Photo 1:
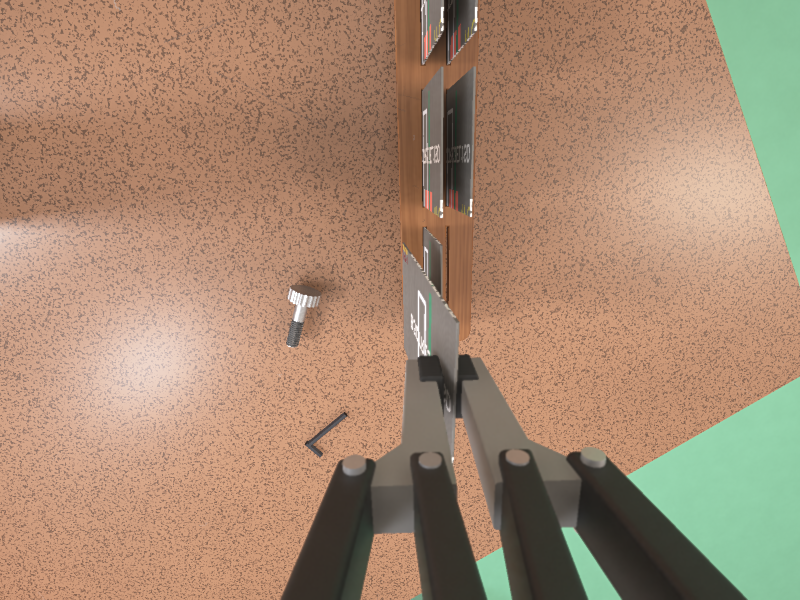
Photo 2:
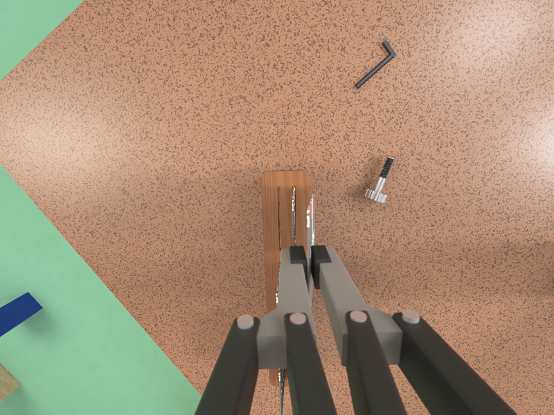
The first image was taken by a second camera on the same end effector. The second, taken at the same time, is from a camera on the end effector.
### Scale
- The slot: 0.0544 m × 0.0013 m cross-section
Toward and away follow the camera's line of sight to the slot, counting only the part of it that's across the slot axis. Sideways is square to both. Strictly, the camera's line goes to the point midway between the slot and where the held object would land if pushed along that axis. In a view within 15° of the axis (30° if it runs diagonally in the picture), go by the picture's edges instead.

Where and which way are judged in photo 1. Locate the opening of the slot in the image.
[446, 276]
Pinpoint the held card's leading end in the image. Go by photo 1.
[403, 297]
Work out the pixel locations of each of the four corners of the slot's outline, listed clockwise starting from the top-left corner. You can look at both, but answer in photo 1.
[446, 228], [448, 228], [447, 320], [445, 320]
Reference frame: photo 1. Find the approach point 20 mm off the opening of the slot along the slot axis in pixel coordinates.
[454, 286]
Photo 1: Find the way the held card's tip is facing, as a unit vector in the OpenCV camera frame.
[-0.17, -0.40, 0.90]
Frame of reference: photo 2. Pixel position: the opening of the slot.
[279, 219]
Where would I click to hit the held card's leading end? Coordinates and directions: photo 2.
[314, 229]
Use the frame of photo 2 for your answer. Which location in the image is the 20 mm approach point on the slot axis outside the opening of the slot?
[278, 226]
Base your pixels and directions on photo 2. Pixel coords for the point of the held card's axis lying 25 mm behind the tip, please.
[313, 237]
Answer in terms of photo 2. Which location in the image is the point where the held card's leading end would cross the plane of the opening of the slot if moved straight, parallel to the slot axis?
[312, 217]
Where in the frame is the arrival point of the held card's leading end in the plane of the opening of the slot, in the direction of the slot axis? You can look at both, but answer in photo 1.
[399, 280]
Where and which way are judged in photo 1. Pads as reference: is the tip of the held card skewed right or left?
left
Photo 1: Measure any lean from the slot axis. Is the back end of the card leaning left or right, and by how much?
Right, 2°
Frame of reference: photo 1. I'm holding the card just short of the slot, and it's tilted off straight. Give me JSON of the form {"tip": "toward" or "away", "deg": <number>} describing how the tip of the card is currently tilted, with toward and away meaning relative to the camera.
{"tip": "toward", "deg": 6}
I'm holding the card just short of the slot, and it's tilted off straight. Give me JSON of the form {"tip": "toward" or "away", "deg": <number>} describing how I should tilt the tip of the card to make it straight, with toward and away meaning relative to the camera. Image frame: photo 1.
{"tip": "away", "deg": 6}
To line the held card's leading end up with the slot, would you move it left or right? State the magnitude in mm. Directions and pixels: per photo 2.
26.5 mm left
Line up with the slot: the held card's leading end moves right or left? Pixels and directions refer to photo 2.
left
